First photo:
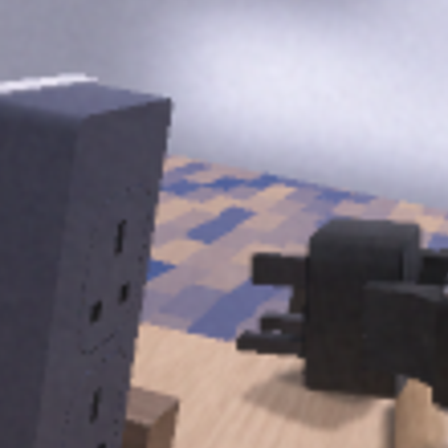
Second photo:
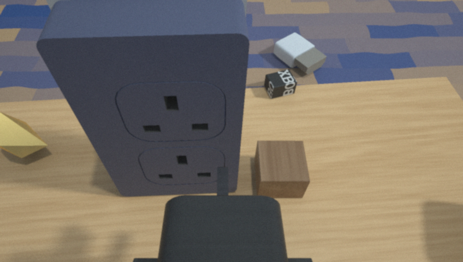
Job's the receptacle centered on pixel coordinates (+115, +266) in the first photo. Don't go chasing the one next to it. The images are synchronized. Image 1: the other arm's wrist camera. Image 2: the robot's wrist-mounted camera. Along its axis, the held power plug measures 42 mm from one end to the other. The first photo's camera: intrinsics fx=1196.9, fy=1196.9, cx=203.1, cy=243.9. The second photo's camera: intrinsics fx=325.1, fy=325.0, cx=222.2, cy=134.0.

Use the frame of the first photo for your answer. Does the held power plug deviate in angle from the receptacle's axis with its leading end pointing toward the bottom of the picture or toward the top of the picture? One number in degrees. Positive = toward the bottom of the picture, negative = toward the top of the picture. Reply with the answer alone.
7
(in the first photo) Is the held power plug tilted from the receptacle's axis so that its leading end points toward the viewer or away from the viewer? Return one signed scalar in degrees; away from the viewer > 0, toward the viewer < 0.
5
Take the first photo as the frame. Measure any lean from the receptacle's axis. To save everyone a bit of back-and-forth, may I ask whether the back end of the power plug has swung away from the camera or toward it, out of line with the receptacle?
Toward
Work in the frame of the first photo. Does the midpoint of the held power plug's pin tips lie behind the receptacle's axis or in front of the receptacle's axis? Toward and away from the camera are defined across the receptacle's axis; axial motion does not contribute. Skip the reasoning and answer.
Behind
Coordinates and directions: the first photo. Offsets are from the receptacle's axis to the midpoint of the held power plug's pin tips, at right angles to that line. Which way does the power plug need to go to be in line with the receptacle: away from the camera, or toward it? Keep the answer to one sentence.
It needs to go toward the camera.
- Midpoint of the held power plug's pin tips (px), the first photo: (251, 295)
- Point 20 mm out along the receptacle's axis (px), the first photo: (190, 283)
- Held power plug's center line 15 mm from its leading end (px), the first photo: (307, 300)
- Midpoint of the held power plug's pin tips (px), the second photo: (222, 184)
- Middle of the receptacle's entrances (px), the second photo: (173, 114)
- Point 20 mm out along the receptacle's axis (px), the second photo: (171, 153)
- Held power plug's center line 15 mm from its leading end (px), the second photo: (222, 218)
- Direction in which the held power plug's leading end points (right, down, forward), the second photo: [0.00, -0.72, 0.70]
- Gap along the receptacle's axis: 32 mm
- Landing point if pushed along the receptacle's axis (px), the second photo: (219, 120)
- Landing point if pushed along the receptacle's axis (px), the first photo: (137, 270)
